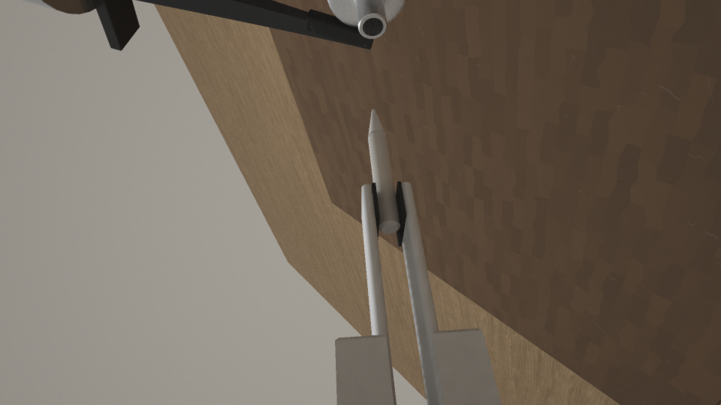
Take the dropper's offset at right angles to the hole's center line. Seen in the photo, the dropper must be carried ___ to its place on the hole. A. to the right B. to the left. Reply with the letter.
A

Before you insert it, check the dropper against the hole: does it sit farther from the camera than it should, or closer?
Farther

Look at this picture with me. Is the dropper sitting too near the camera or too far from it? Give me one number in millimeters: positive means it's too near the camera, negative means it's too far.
-33.6 mm

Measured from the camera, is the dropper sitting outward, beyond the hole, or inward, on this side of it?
Outward

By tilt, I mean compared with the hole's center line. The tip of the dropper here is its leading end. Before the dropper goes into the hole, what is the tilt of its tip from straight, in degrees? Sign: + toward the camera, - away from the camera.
-8°
